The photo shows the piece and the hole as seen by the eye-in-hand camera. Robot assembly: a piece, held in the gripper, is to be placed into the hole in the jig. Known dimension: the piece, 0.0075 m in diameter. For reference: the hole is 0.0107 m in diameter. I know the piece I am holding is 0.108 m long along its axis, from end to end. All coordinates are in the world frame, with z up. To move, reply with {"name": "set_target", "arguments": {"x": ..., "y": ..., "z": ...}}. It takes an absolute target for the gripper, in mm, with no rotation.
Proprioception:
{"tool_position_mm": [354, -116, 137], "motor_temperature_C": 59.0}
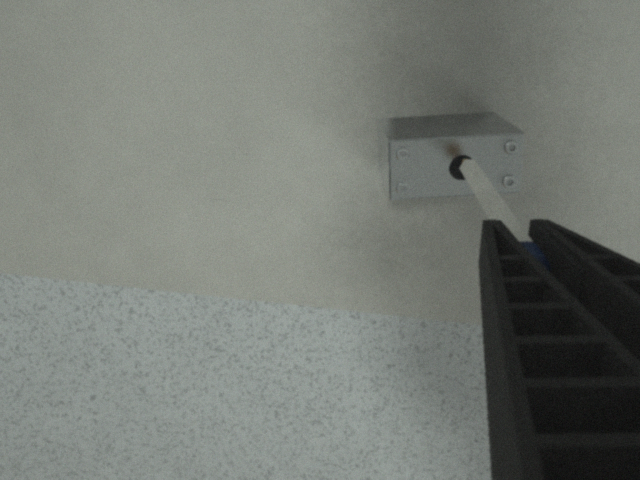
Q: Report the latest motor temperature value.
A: 59.0 C

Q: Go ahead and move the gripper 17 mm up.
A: {"name": "set_target", "arguments": {"x": 354, "y": -116, "z": 154}}
